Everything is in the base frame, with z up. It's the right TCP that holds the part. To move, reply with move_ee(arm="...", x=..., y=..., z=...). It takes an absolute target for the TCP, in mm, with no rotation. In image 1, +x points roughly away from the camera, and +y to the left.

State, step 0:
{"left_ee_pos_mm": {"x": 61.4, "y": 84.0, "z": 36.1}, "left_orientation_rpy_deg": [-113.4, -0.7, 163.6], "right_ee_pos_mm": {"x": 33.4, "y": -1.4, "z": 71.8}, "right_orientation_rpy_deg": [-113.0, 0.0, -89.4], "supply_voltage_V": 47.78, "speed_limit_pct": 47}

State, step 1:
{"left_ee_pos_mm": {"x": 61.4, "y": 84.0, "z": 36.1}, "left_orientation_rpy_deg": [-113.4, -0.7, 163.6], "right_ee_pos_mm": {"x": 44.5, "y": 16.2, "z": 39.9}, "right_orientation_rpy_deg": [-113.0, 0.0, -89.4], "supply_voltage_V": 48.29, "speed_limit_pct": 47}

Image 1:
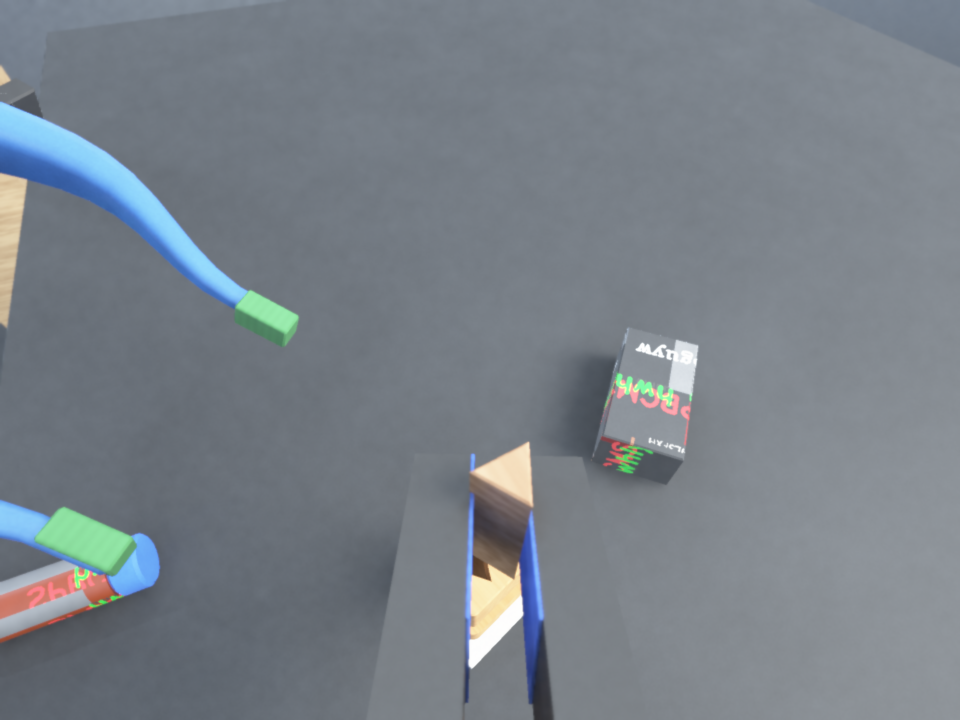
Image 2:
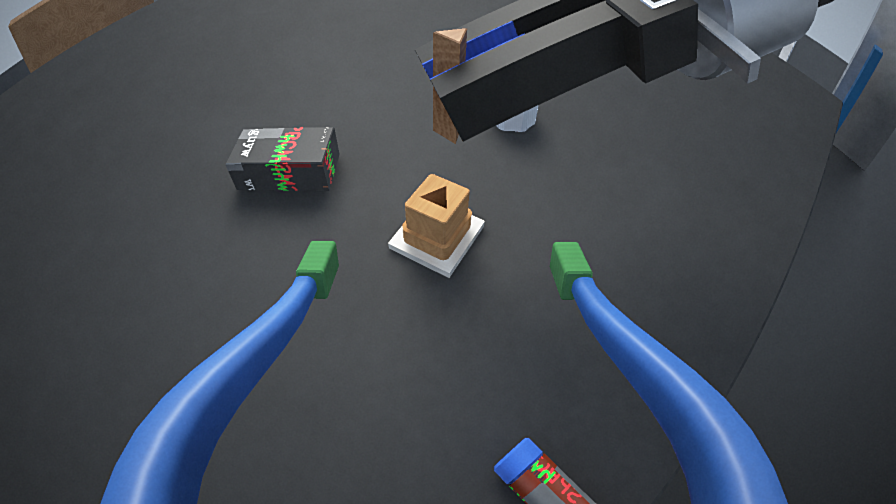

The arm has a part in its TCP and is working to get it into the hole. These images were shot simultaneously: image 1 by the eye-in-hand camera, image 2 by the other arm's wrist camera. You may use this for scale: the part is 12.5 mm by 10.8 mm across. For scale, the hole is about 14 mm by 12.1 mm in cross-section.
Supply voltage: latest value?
48.29 V
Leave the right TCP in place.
move_ee(arm="right", x=44.5, y=16.2, z=39.9)
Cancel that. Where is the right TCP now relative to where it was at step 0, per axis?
{"x": 11.1, "y": 17.6, "z": -31.9}
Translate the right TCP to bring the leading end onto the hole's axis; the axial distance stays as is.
move_ee(arm="right", x=51.3, y=22.5, z=39.9)
